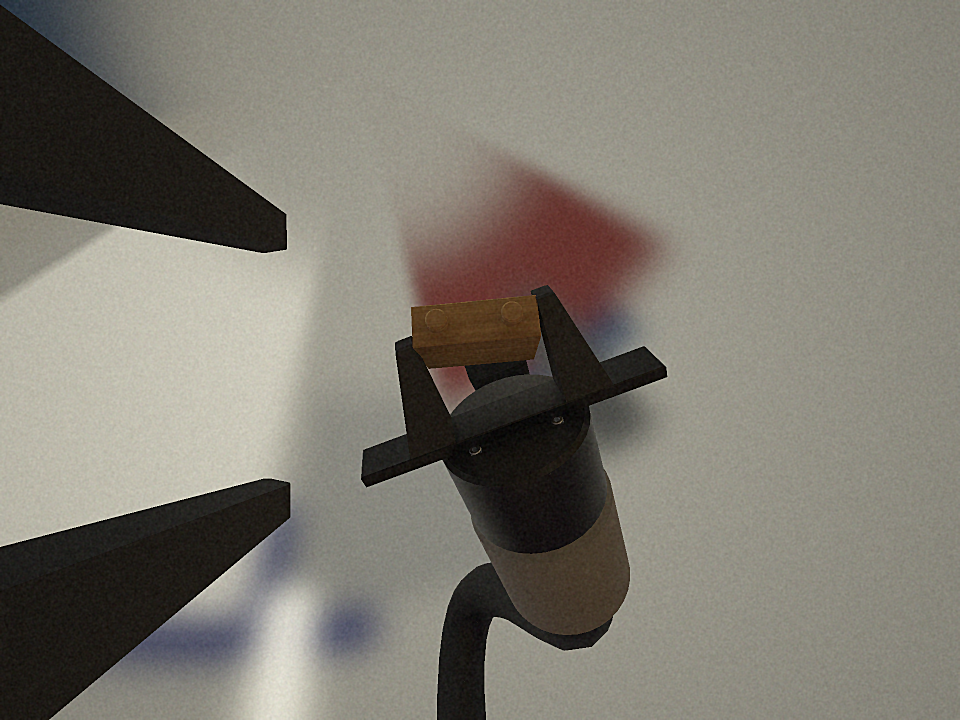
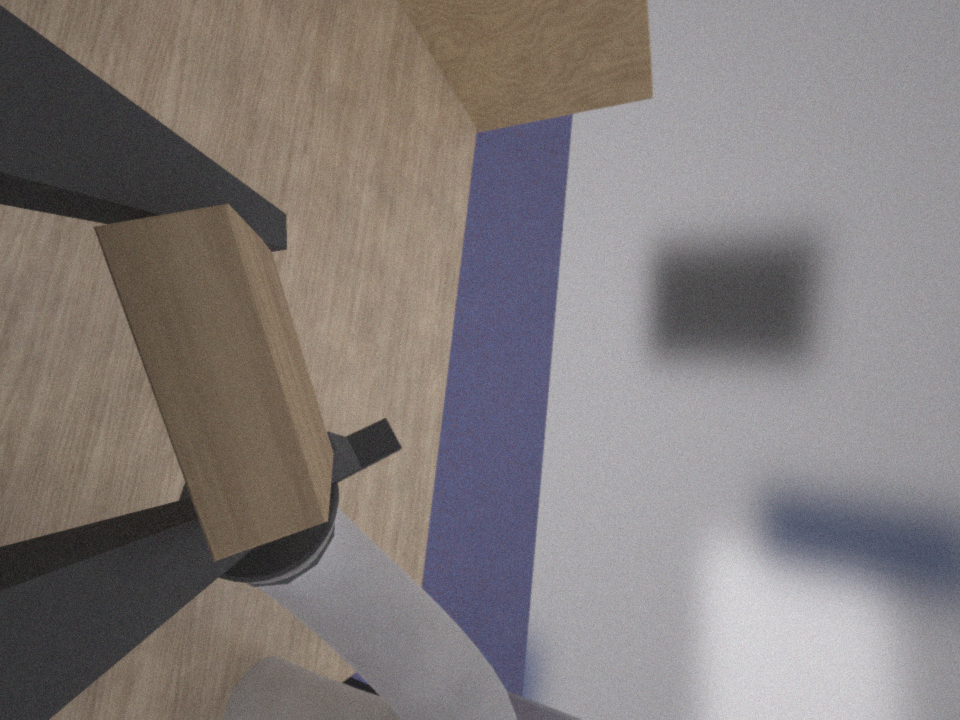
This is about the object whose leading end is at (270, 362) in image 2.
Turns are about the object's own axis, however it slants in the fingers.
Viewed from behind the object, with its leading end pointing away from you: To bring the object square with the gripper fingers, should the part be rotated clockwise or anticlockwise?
Clockwise
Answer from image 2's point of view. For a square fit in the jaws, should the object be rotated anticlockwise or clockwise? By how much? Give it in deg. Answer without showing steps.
Clockwise, 15°
